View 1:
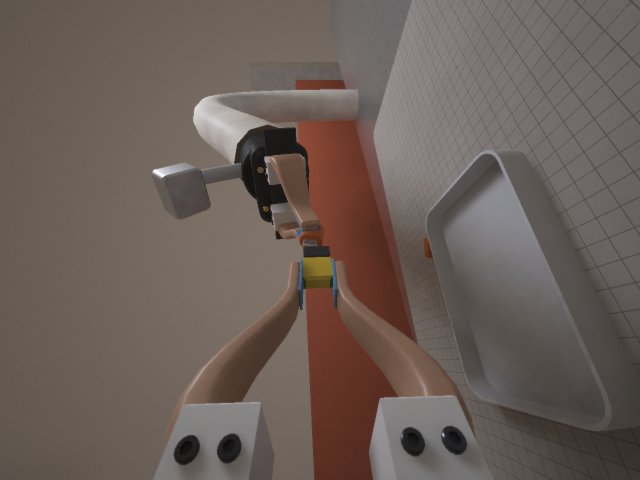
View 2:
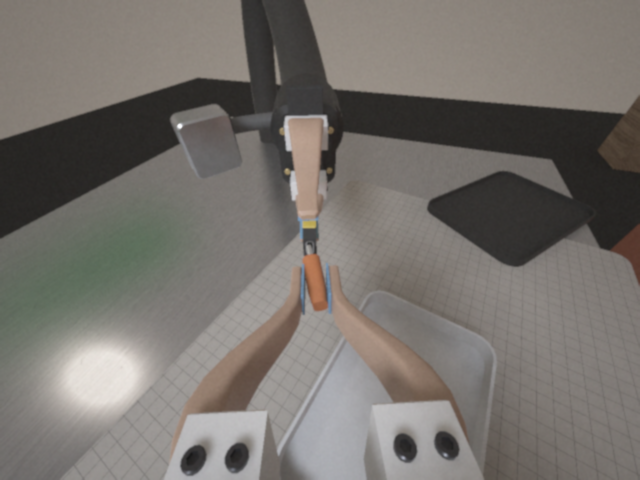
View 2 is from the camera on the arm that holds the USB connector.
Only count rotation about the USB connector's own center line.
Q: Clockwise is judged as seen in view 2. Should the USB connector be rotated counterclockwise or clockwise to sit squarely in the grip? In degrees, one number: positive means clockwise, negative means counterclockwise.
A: 6
